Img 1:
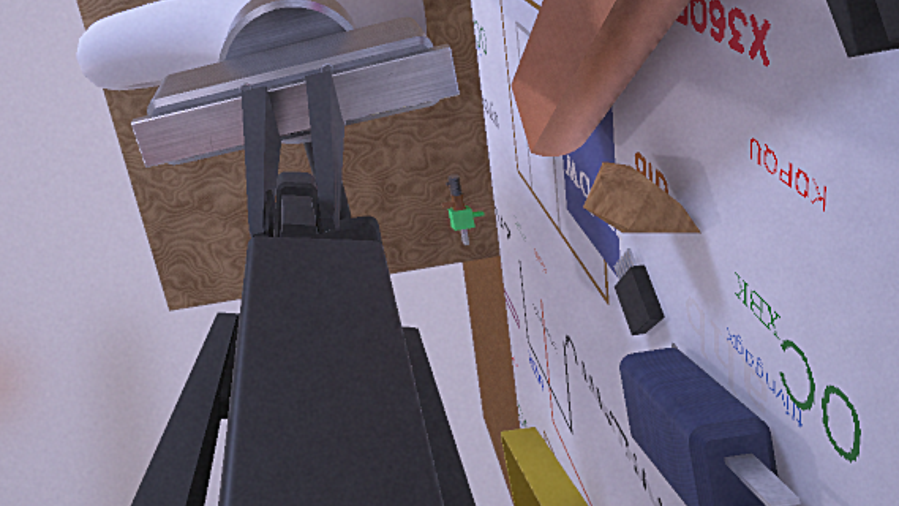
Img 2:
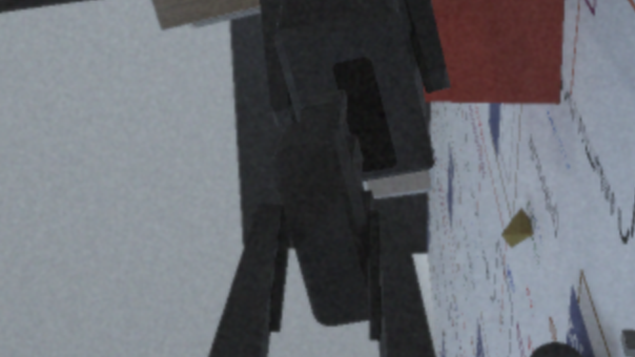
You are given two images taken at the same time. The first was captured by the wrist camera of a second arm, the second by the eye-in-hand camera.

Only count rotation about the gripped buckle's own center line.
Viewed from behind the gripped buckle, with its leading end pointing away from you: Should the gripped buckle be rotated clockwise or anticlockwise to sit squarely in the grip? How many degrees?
17° clockwise
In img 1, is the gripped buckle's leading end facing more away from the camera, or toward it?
toward
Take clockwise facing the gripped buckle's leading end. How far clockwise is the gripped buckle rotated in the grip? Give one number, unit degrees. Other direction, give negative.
17
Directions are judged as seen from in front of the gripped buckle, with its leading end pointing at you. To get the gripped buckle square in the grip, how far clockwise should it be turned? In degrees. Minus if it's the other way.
-17
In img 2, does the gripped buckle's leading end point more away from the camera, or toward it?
away
